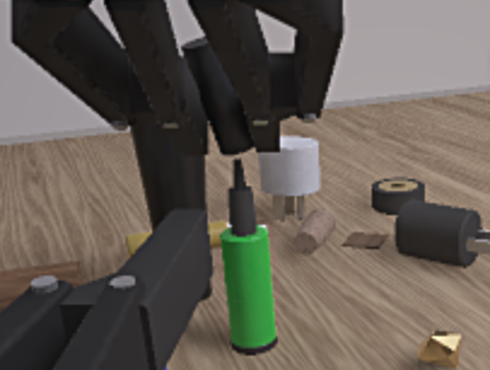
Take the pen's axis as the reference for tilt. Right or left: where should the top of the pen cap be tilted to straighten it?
right

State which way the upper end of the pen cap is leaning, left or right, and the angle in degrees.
Left, 14 degrees

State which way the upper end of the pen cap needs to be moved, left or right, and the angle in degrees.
Right, 14 degrees
